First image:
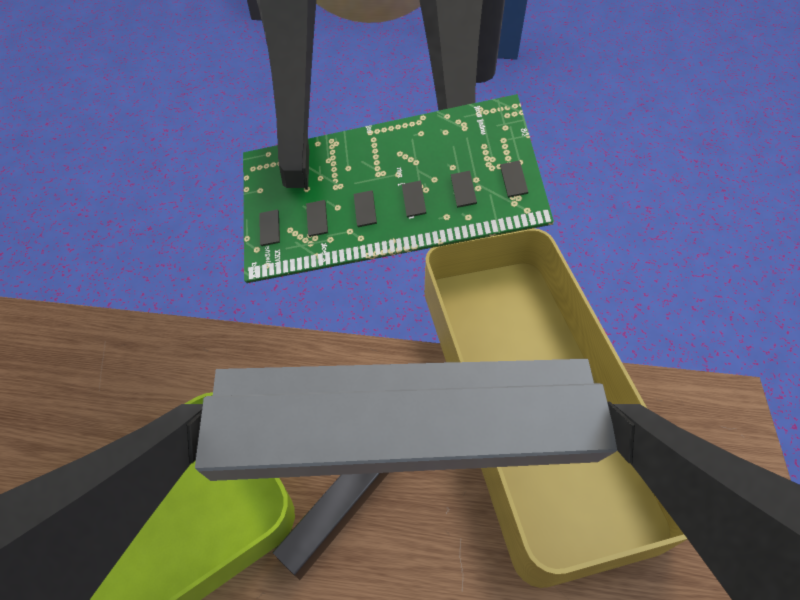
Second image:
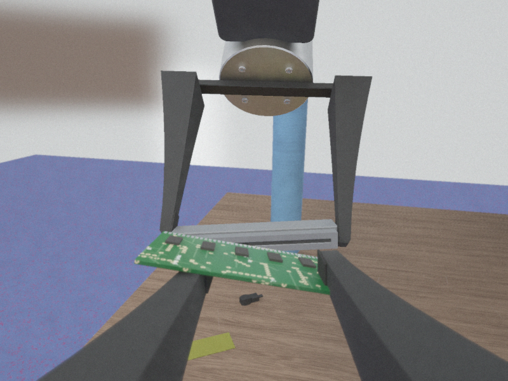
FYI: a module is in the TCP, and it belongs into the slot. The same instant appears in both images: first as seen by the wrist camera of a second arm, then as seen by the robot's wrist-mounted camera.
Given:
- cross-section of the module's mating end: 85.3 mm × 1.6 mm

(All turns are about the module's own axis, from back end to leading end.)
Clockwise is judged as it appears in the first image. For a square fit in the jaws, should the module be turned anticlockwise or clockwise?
Clockwise
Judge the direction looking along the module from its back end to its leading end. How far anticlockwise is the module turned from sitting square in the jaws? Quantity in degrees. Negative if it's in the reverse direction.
-13
